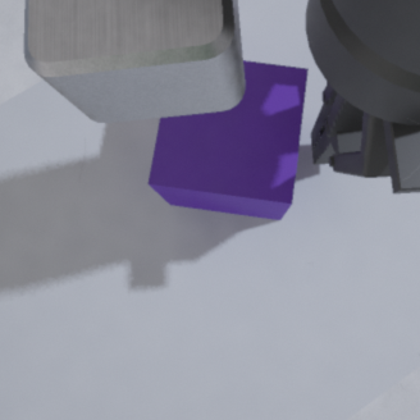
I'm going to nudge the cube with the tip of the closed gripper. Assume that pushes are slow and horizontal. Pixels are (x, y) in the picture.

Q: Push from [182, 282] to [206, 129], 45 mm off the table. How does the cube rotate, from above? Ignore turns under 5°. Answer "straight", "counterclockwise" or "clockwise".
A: clockwise
